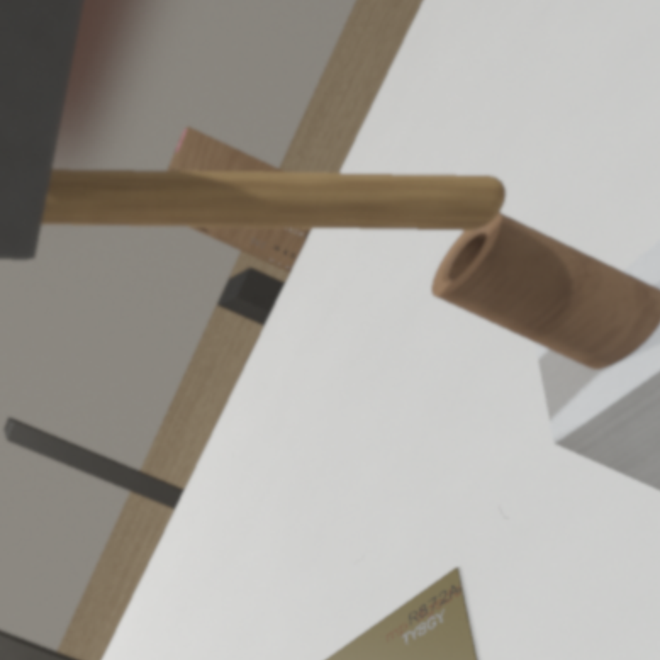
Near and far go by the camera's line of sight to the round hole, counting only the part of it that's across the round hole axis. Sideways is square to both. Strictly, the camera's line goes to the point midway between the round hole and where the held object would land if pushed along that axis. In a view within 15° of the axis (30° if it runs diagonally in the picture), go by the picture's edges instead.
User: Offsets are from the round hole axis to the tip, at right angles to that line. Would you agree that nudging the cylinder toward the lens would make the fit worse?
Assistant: Yes

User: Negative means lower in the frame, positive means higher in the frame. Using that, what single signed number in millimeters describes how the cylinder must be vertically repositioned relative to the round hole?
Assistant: -5 mm

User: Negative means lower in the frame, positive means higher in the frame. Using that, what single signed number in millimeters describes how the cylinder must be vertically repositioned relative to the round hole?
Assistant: -5 mm

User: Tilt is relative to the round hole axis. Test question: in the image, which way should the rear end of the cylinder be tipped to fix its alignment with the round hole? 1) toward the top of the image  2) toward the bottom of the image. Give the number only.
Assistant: 1

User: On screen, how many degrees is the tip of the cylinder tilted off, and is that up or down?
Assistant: 19°, up
